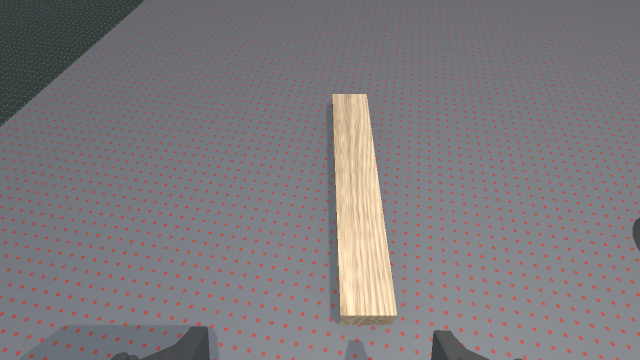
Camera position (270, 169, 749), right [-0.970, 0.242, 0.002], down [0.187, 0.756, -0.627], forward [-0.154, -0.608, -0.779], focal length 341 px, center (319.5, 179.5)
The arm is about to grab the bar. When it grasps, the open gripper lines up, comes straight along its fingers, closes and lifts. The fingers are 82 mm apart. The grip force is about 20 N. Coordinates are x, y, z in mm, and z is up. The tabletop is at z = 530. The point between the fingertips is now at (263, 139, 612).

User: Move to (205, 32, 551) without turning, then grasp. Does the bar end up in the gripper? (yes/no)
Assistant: yes
